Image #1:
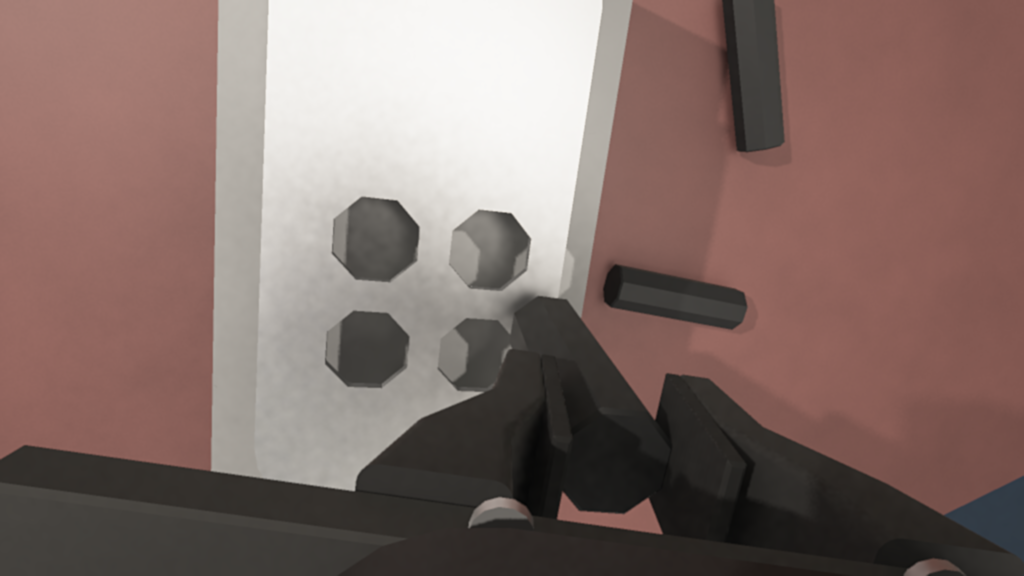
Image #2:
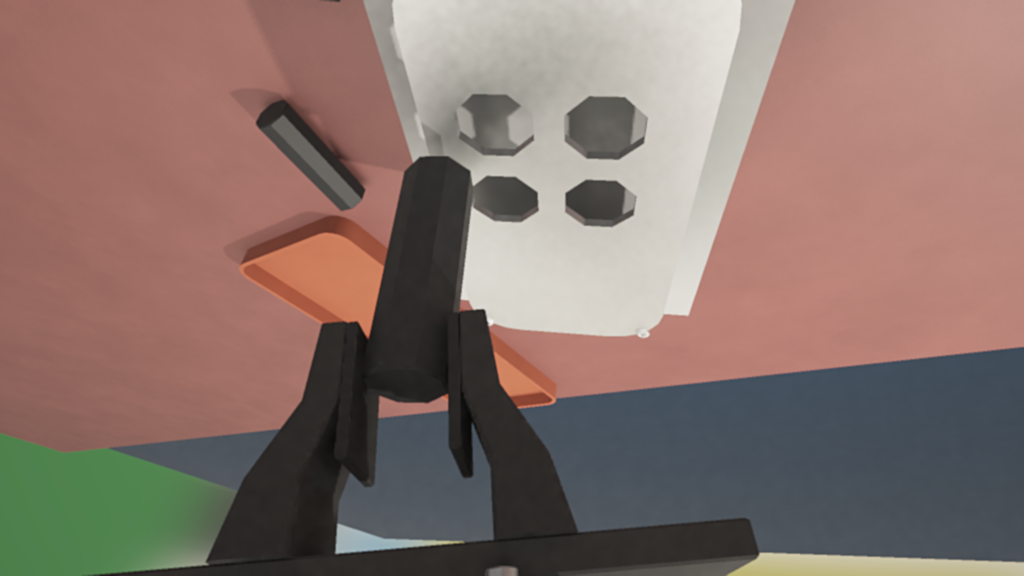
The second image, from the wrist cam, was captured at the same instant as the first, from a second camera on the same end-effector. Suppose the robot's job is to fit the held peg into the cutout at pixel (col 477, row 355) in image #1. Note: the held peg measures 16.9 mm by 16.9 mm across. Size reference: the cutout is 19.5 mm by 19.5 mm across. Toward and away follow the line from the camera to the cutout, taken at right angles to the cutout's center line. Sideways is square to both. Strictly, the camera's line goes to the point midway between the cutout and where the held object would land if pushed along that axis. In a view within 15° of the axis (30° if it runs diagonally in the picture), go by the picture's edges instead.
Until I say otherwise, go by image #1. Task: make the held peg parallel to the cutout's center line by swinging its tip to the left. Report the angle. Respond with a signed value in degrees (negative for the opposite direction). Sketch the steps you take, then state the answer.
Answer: Tip at (545, 330)
50 mm back along its center line: (599, 435)
If it were straight, that would be at (627, 428)
The difference has a component of 27.2 px to the left
At about 6.32 px/mm, that's 27.2 / 6.32 = 4.3 mm
Its back end leans asin(4.3 / 50) = 5° that way, so its tip points to the right
Answer: 5
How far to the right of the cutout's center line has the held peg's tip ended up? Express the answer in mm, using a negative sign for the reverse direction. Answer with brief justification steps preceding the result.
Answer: Tip at (545, 330), cutout at (477, 355)
Gap along the axis ≈ 8.4 mm
Pushed straight in, it lands at (537, 319)
Its miss has a component of 69.7 px to the right
Scale that way ≈ 3.95 px/mm
Offset = 69.7 / 3.95 = 17.6 mm
Answer: 17.6
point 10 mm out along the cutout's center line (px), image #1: (483, 370)
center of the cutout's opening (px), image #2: (494, 126)
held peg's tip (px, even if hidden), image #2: (439, 179)
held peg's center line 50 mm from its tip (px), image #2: (411, 350)
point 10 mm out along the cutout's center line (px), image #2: (488, 155)
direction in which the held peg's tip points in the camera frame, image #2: [0.05, -0.82, 0.57]
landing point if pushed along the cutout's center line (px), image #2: (446, 156)
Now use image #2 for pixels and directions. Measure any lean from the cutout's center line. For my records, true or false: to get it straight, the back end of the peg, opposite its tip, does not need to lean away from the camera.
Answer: False
